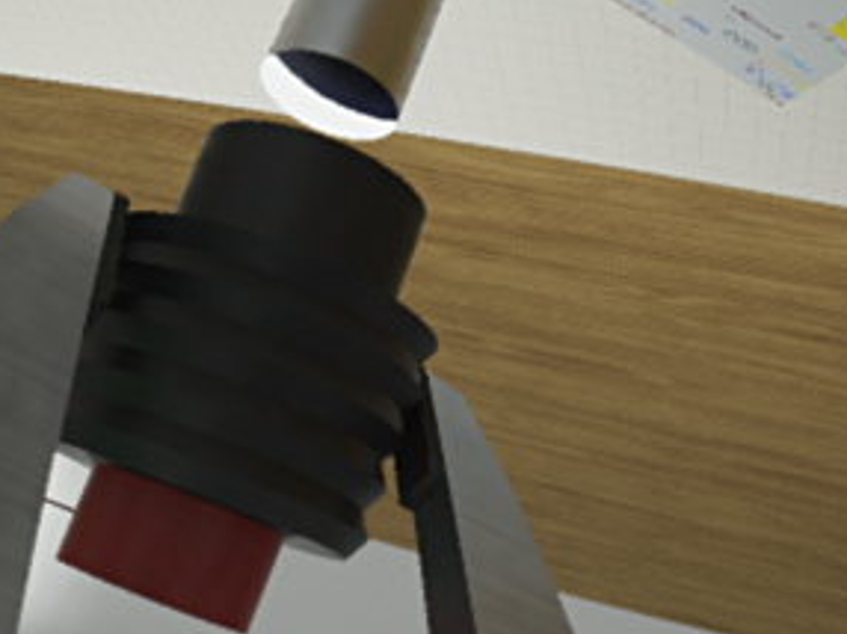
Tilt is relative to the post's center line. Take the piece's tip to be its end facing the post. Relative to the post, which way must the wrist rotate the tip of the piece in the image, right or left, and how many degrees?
Right, 2 degrees
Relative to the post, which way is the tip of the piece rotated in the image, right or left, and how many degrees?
Left, 2 degrees
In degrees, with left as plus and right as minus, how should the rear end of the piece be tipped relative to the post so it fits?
+2°
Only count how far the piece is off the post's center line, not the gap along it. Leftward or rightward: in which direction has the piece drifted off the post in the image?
Rightward
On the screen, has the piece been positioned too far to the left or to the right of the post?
It has been positioned too far to the right.
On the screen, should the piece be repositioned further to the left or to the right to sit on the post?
It should be repositioned further to the left.
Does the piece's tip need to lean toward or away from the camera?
It needs to lean away from the camera.
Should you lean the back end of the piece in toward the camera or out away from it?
toward
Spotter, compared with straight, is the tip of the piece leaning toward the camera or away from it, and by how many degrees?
Toward the camera, 6°
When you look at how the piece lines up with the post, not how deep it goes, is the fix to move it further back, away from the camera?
No
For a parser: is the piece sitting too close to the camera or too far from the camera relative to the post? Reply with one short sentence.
It is too far from the camera.
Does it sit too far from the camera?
Yes.
